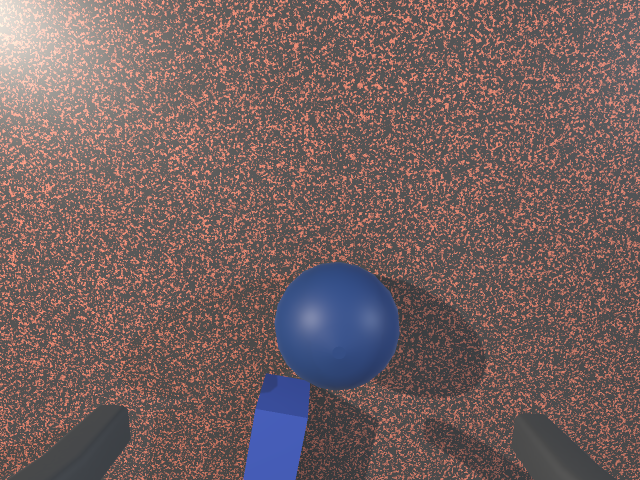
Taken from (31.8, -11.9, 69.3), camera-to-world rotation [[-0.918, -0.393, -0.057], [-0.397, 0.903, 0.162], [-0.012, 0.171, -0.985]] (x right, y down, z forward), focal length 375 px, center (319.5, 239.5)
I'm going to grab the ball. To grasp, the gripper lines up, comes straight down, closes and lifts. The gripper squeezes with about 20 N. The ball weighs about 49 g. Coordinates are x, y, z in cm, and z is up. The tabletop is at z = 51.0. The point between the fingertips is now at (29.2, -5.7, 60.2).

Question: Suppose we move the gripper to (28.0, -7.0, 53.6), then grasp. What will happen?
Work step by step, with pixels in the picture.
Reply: Open fingertips: (243, 311) and (478, 316)
Their height above the table: 2.6 cm
Way in: clear.
The fingers overlap it by 2.8 cm from their tips.
Width at the pads: 5.3 cm
Once gripped, the pads press on it about 10° from head-on.
Weight: about 49 g
Center of mass: (336, 323), 0.5 cm horizontally from the middle of where it's gripped
The pads can hold that.
Answer: It's held firmly, and lifts cleanly.

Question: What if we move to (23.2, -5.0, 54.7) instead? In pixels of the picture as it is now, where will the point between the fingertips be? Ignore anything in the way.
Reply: (446, 406)

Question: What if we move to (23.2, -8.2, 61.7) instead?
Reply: (606, 476)

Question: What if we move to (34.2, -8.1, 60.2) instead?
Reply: (179, 276)

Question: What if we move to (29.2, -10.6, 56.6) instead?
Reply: (379, 239)
